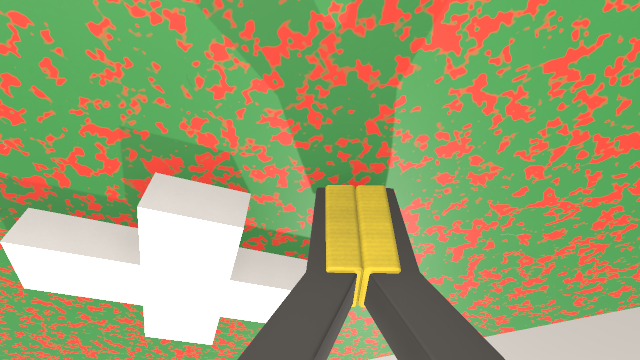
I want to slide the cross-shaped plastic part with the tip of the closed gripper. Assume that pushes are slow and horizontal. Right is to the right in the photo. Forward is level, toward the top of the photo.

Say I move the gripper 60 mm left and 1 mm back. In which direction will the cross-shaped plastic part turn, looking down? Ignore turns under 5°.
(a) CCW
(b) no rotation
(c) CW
a

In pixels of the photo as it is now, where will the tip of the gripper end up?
(150, 206)

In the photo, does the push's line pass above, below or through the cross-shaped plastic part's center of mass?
Above it
